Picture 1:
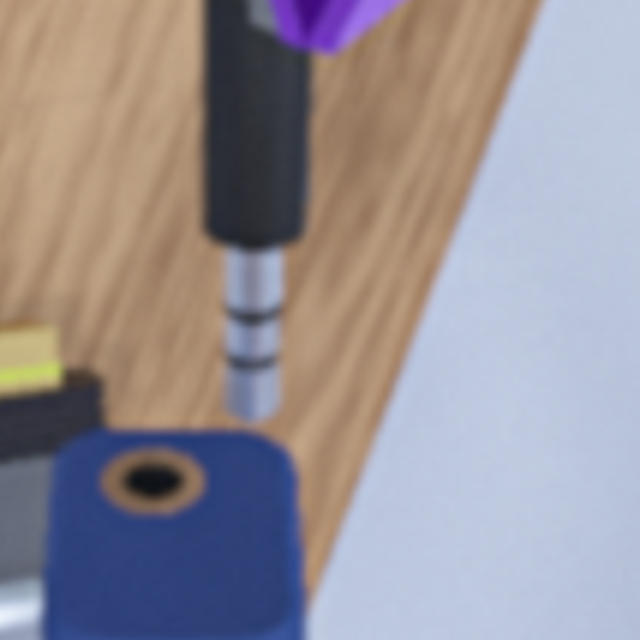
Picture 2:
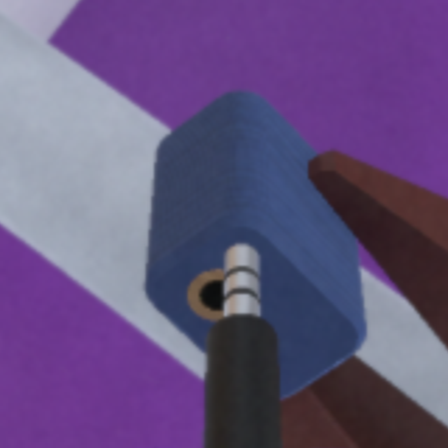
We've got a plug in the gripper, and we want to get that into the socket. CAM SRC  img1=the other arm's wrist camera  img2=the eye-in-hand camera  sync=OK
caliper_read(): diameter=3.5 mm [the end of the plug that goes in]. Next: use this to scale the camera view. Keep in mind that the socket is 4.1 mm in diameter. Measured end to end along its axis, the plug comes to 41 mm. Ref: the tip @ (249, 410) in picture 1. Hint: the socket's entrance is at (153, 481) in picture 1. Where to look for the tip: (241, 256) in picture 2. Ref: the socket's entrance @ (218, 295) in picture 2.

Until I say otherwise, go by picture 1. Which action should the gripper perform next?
Move the plug 0.006 m left and 0.004 m towards the camera. Then push it straight in.
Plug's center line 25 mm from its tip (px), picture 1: (257, 64)
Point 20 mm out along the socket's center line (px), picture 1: (152, 209)
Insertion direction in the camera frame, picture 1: [0.00, 0.88, 0.47]
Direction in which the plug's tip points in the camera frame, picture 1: [0.00, 0.88, 0.47]
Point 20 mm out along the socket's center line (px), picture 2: (216, 422)
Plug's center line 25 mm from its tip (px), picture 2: (242, 420)
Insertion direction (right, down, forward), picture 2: [0.00, -0.46, 0.89]
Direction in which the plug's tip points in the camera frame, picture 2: [0.00, -0.46, 0.89]
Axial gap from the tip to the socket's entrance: 0.003 m
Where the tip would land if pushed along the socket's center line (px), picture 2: (241, 240)
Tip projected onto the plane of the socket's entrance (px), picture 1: (249, 445)

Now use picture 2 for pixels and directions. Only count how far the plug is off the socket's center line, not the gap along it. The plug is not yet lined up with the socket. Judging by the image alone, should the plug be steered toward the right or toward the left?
Toward the left
